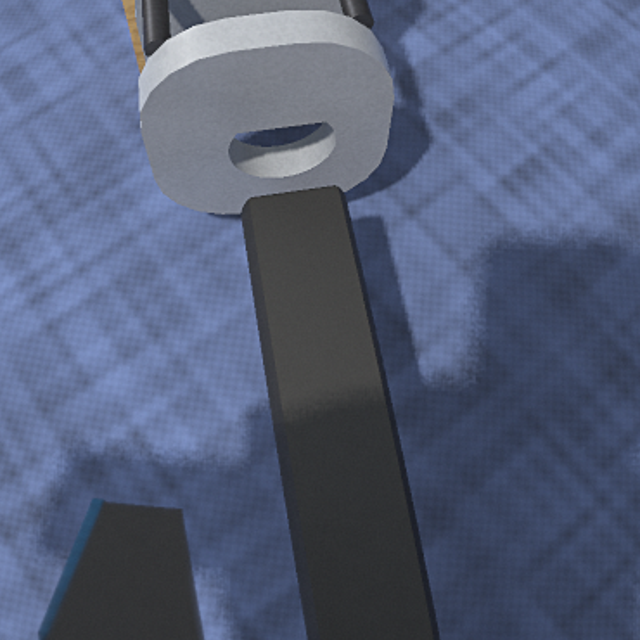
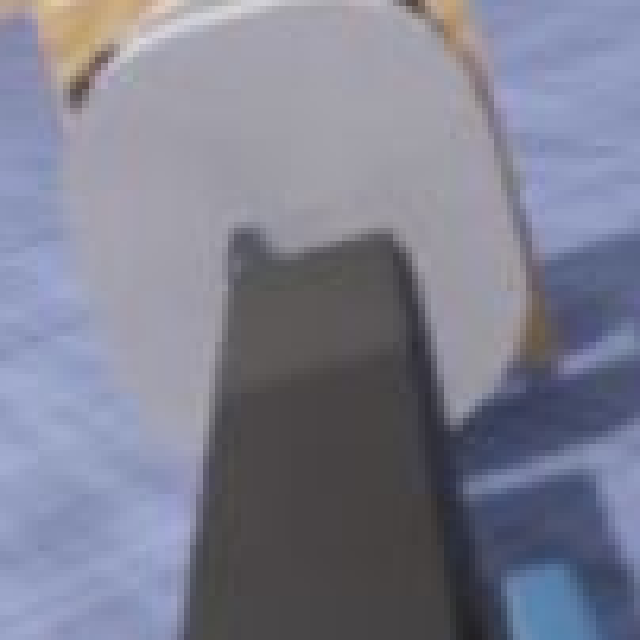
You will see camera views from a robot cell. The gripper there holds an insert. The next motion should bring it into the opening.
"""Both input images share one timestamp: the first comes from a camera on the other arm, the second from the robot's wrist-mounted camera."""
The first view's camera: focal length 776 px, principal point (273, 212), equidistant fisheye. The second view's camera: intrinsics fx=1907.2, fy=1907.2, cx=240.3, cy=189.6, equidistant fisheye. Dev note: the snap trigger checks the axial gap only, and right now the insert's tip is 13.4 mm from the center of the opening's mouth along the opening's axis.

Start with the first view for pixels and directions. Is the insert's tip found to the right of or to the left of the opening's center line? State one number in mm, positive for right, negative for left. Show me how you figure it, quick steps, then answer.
Leading end at (293, 205), opening at (282, 147)
Gap along the axis ≈ 13.4 mm
Pushed straight in, it lands at (282, 146)
Its miss has a component of 0.1 px left
Scale that way ≈ 5.13 px/mm
Offset = 0.1 / 5.13 = 0.0 mm
Final answer: 0.0

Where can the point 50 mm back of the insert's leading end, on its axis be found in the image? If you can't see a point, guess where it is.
(342, 469)

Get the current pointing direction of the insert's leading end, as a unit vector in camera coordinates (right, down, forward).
[-0.15, -0.85, 0.51]

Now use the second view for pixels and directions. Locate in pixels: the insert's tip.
(323, 298)

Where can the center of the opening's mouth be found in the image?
(323, 264)

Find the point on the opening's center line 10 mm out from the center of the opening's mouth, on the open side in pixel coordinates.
(323, 289)

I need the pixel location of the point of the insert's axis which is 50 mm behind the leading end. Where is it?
(330, 477)

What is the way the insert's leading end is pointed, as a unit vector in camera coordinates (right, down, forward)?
[0.03, -0.22, 0.97]

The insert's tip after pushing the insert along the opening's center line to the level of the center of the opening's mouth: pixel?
(322, 264)
